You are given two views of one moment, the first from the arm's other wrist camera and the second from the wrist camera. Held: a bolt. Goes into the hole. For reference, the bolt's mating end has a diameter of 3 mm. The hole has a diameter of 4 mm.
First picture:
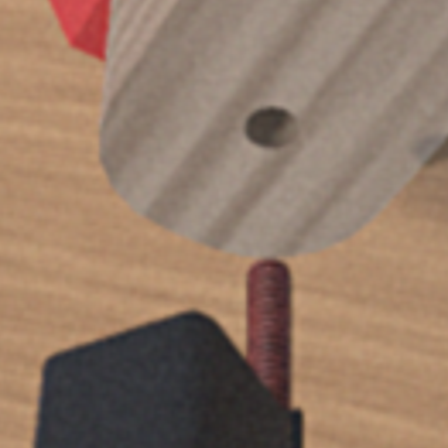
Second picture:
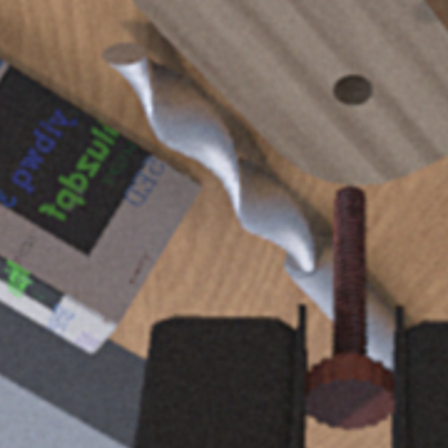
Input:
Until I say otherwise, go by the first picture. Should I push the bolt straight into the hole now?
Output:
Yes. It's lined up and straight, so guide it straight in.
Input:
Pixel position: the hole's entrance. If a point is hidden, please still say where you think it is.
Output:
(271, 128)
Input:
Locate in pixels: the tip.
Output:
(269, 272)
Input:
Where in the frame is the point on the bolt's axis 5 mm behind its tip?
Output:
(269, 329)
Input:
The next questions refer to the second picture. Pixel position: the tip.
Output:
(350, 196)
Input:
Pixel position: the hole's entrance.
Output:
(353, 90)
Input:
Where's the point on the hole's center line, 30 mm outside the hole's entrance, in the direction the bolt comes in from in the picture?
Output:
(350, 337)
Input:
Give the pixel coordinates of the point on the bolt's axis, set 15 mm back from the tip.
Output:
(349, 328)
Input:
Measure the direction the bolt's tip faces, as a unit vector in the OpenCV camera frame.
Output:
[0.01, -0.78, 0.62]
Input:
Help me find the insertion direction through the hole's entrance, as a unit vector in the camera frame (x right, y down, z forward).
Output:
[0.02, -0.78, 0.62]
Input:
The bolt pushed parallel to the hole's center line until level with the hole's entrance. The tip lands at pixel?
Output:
(351, 90)
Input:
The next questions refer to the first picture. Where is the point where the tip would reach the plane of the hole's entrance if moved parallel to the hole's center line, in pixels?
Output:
(270, 127)
